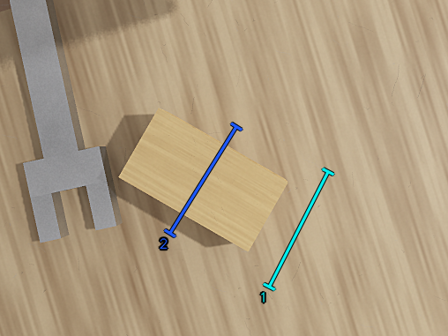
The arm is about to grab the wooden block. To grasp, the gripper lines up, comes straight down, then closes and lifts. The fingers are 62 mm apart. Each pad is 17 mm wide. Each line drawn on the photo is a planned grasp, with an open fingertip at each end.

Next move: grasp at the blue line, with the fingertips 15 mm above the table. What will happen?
It's held firmly, and lifts cleanly.
